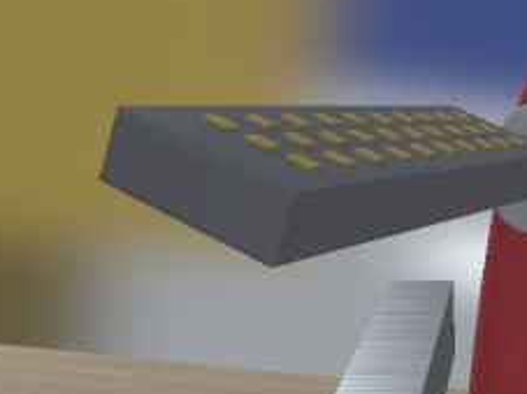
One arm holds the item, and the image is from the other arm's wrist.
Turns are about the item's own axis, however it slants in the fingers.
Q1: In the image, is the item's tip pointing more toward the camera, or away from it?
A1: Toward
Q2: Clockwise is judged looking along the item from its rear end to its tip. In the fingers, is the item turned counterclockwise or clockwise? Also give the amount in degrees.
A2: Counterclockwise, 18°
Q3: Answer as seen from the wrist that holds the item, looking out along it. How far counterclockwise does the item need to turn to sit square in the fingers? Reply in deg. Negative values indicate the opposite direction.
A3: -18
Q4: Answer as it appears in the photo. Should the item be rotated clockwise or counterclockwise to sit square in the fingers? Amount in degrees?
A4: Counterclockwise, 18°
